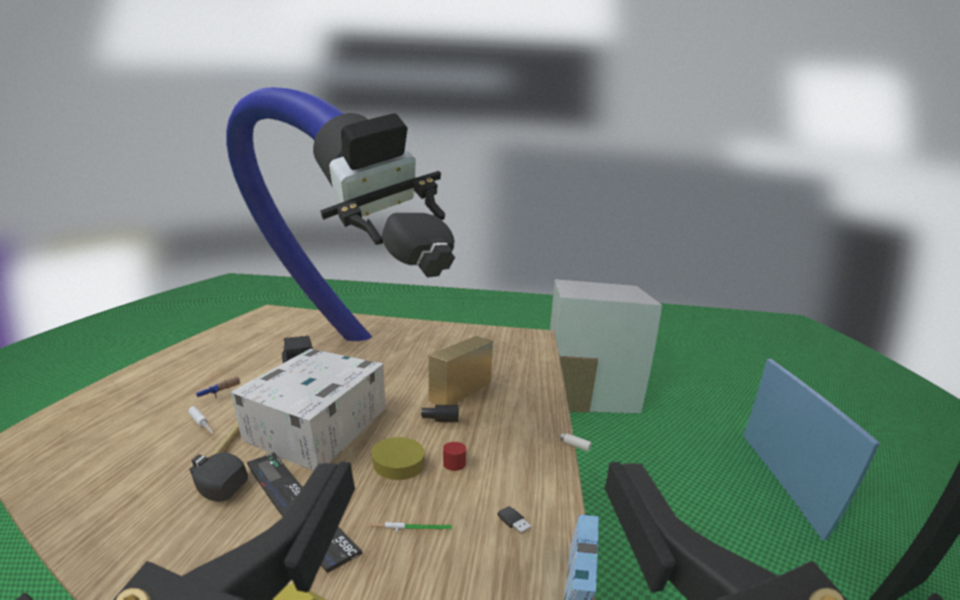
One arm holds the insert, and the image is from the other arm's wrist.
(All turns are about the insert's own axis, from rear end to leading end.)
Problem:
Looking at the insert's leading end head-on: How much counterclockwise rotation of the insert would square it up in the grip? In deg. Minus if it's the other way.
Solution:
23
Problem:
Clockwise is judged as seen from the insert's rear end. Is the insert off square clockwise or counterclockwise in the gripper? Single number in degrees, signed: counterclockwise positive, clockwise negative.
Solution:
23
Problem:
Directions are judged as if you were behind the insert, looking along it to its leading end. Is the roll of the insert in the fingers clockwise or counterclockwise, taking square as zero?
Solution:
counterclockwise
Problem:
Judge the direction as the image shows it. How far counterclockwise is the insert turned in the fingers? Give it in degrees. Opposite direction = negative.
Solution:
-23
